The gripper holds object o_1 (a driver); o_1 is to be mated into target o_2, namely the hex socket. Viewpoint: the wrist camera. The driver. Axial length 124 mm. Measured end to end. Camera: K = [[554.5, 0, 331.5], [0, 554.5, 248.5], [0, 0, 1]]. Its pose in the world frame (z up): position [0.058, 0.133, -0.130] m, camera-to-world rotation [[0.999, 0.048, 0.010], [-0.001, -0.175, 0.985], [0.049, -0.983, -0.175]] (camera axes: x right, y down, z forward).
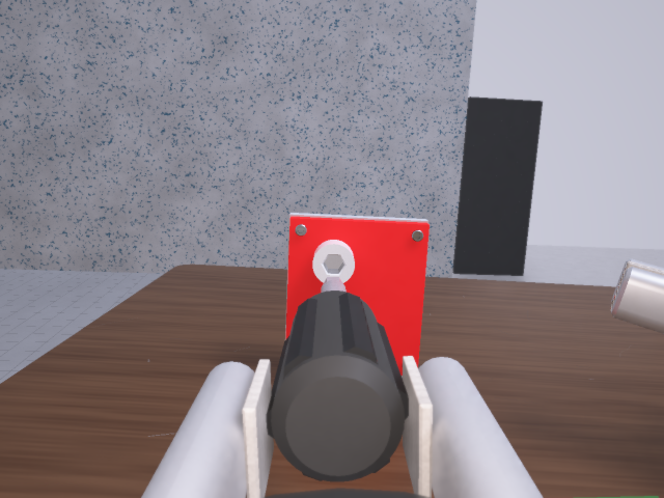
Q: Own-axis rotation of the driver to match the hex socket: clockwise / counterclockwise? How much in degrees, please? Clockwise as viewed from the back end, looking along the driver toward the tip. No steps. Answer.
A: clockwise, 4 degrees
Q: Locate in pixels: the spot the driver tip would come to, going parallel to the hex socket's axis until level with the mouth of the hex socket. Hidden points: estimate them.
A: (333, 270)
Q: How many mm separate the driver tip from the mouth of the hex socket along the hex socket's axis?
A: Hard to tell when looking along the axis: about 16 to 42 mm. A side view would help.
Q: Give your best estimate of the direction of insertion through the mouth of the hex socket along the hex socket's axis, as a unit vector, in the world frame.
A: [0.00, 1.00, 0.00]
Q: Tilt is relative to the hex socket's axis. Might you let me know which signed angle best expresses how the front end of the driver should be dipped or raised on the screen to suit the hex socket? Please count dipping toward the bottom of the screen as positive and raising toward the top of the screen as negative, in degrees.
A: -2°
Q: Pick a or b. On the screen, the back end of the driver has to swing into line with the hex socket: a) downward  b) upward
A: a
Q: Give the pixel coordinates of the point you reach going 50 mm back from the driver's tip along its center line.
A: (334, 319)
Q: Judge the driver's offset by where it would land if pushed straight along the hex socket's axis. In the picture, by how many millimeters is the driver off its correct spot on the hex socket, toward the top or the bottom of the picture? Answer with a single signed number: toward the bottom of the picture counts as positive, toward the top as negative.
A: +2.8 mm
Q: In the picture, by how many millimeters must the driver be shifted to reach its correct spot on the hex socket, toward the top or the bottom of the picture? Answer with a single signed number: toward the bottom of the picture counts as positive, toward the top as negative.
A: -2.8 mm
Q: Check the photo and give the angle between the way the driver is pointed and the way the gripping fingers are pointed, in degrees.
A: 2 degrees
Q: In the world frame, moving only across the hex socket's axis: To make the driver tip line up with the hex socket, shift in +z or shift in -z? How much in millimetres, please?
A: +z, 2.8 mm
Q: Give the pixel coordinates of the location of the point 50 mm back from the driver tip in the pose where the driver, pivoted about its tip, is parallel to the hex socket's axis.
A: (333, 325)
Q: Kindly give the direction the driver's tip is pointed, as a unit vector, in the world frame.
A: [0.00, 1.00, -0.04]
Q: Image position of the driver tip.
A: (333, 287)
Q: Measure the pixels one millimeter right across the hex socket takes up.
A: 2.2
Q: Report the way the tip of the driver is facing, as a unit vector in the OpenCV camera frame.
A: [0.00, -0.14, 0.99]
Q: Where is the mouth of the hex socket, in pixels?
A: (333, 264)
